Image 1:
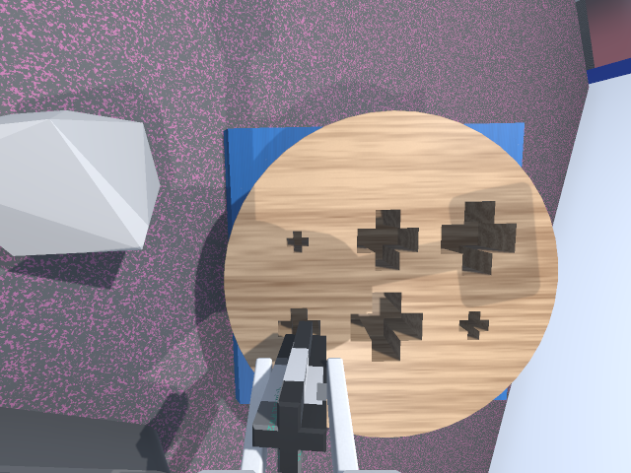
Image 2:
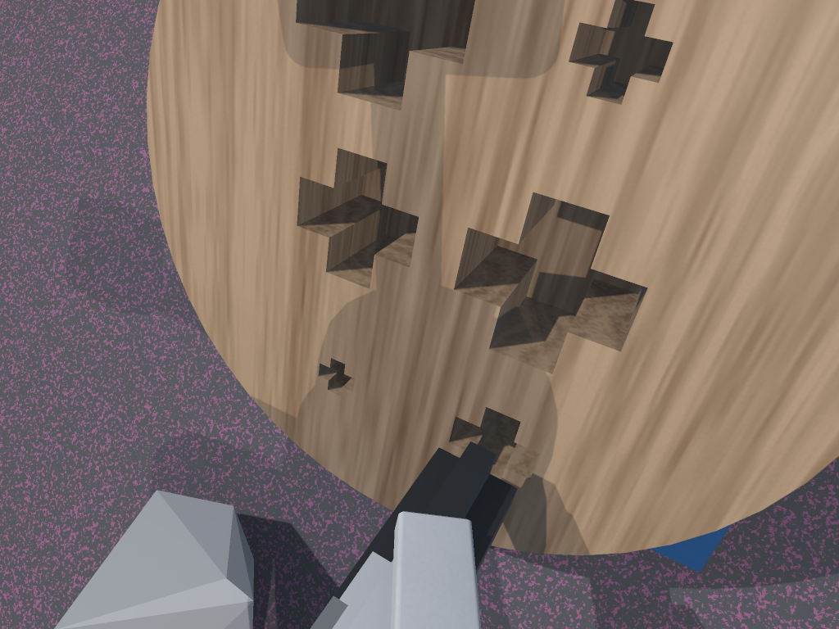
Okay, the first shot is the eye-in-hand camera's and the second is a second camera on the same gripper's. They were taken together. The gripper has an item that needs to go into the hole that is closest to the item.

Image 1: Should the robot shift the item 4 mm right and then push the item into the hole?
No. That move goes the wrong way. Tilt the item's rear end 5° right and 3° away from the camera, pivoting on its tip. Shift the item 4 mm left. Then guide it straight in.
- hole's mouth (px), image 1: [299, 328]
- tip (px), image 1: [305, 340]
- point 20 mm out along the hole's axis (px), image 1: [299, 345]
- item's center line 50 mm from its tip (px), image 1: [295, 398]
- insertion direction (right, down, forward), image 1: [0.00, -0.11, 0.99]
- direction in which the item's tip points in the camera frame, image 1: [0.09, -0.06, 0.99]
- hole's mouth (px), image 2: [492, 447]
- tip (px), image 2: [475, 474]
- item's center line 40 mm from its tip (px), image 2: [392, 612]
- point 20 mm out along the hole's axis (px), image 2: [466, 497]
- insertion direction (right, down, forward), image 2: [0.42, -0.41, 0.81]
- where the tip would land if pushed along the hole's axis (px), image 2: [495, 438]
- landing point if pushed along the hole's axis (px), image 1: [305, 328]
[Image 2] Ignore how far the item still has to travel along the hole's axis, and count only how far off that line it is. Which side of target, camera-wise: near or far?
Near.
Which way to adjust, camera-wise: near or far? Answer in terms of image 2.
Far.
